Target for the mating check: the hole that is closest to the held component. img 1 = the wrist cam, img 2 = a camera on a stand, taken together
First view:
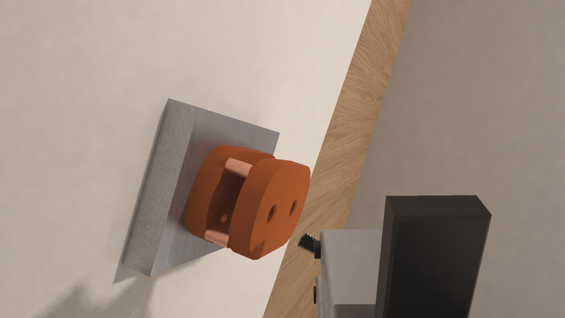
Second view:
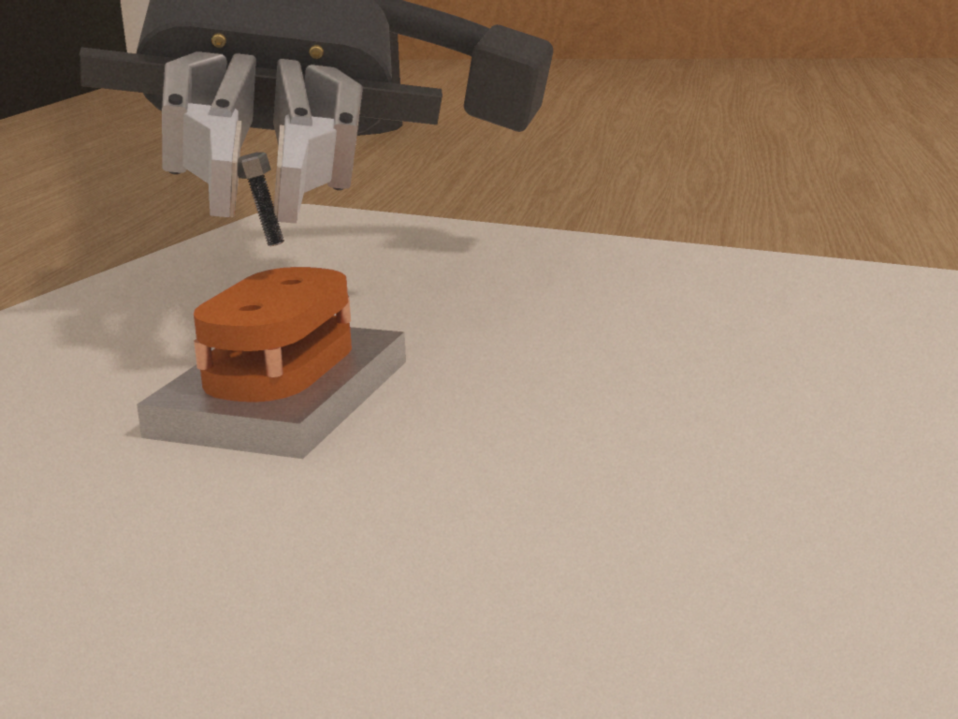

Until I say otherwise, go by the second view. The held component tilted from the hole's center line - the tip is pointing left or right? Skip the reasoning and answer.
right
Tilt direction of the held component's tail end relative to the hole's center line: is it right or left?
left
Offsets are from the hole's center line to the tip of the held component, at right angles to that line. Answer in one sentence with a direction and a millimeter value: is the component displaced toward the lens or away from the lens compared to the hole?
It is displaced 2.0 mm away from the lens.
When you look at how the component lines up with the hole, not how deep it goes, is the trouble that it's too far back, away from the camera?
Yes
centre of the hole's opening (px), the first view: [271, 215]
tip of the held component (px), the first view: [301, 238]
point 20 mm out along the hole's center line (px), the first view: [325, 234]
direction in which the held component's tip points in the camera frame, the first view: [-0.86, -0.46, 0.21]
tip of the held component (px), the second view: [276, 243]
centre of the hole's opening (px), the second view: [290, 280]
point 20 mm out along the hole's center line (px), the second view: [285, 222]
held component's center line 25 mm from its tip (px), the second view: [253, 170]
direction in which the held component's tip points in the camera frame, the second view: [0.22, 0.90, 0.36]
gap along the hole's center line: 12.5 mm
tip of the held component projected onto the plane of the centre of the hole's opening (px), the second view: [279, 279]
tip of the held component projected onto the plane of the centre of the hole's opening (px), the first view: [268, 226]
